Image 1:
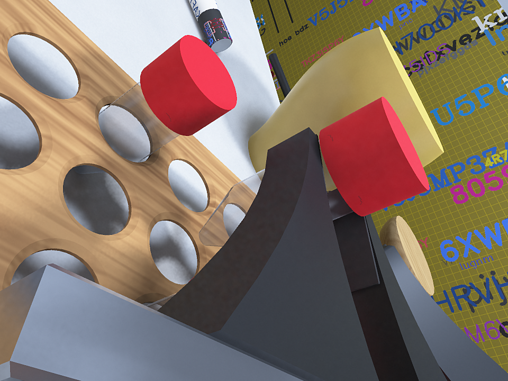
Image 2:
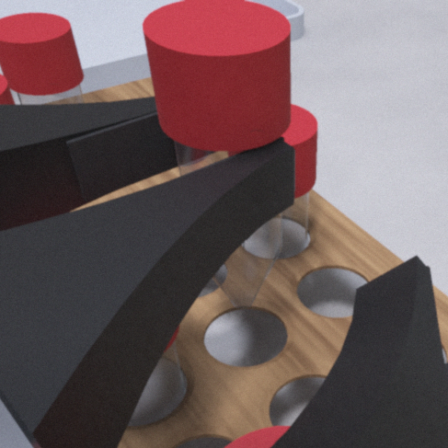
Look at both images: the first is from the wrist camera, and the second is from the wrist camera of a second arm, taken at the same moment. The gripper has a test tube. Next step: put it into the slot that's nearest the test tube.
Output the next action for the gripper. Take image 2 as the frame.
It's lined up and straight, so slide it straight in.

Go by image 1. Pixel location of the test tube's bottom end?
[204, 237]

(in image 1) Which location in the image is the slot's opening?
[179, 249]

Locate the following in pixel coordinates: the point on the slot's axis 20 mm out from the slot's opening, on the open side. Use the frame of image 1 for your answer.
[237, 221]

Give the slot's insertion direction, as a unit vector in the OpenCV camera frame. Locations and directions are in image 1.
[-0.79, 0.40, 0.46]

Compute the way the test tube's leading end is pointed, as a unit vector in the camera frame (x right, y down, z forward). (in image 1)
[-0.79, 0.40, 0.46]

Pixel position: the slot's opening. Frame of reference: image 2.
[245, 331]

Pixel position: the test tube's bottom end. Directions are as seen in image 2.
[242, 301]

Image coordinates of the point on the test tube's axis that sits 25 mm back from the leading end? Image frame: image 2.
[233, 198]

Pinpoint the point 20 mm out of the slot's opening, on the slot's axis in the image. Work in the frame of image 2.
[239, 260]

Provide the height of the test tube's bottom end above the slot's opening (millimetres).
9

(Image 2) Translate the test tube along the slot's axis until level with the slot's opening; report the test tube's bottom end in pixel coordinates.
[245, 331]

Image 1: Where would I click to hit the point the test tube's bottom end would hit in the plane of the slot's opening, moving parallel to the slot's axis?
[178, 249]
